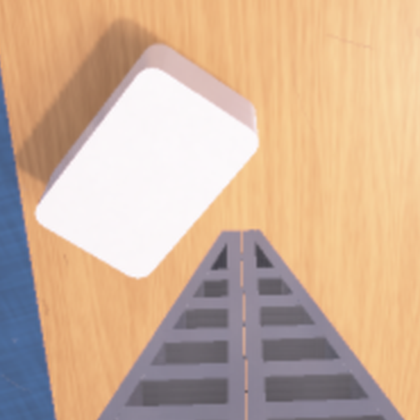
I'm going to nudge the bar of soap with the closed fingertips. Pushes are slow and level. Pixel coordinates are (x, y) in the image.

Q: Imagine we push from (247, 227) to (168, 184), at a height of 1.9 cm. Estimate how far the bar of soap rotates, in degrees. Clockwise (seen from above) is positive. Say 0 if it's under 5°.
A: 0
